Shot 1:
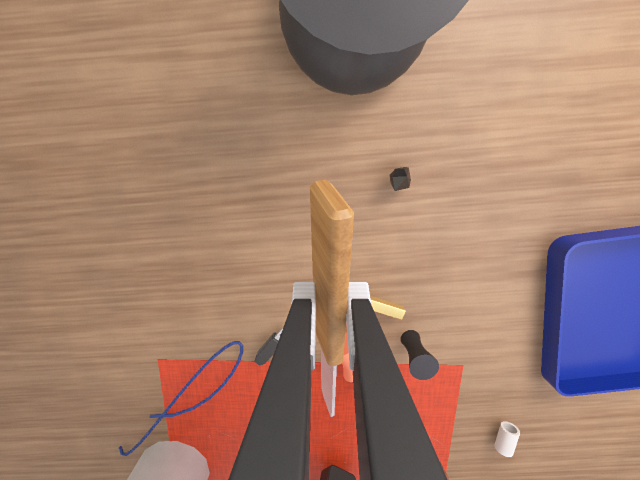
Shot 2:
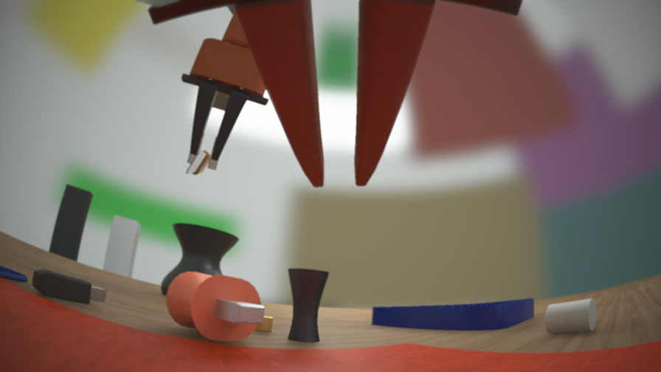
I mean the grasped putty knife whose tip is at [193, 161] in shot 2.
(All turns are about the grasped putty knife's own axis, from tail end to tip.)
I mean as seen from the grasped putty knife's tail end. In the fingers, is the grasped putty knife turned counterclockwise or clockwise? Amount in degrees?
20° counterclockwise
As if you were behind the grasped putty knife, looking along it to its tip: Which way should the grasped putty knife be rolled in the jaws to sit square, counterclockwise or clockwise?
clockwise
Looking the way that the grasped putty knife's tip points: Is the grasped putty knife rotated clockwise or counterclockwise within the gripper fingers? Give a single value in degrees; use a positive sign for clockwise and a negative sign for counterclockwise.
-20
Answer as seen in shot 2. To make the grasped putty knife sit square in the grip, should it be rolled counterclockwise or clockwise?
counterclockwise
